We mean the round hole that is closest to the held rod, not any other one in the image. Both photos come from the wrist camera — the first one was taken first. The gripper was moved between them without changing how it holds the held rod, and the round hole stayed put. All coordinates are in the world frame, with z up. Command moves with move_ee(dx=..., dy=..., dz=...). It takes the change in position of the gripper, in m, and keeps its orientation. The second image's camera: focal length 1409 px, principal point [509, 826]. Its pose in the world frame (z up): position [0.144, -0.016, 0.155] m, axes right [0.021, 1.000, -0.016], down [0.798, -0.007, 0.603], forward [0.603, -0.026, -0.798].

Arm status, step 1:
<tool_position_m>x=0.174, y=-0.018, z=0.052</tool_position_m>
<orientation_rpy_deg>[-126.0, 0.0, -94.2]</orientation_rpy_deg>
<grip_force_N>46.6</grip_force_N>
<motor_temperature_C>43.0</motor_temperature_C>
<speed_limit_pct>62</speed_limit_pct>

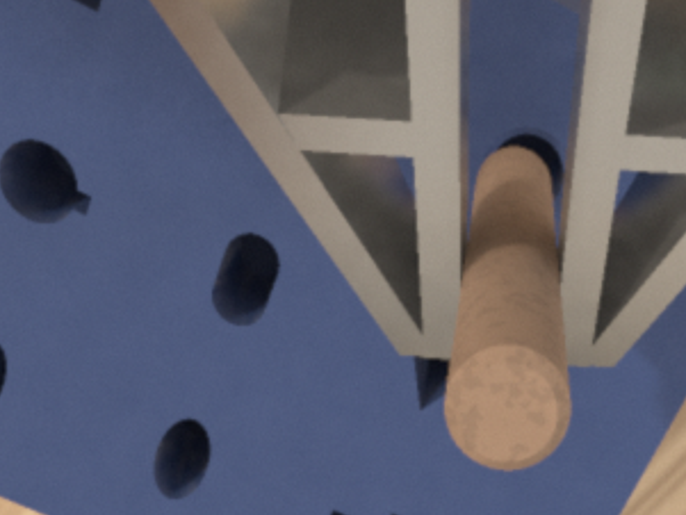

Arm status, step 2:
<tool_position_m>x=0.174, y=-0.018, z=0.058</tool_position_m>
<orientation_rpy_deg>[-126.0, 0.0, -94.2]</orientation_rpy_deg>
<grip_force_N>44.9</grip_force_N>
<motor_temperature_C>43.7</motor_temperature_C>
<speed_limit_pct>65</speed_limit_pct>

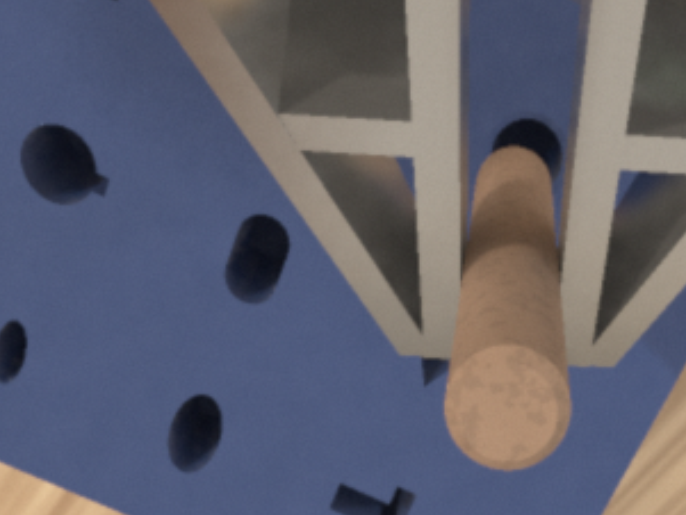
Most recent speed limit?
65%
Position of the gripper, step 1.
x=0.174, y=-0.018, z=0.052
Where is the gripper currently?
x=0.174, y=-0.018, z=0.058
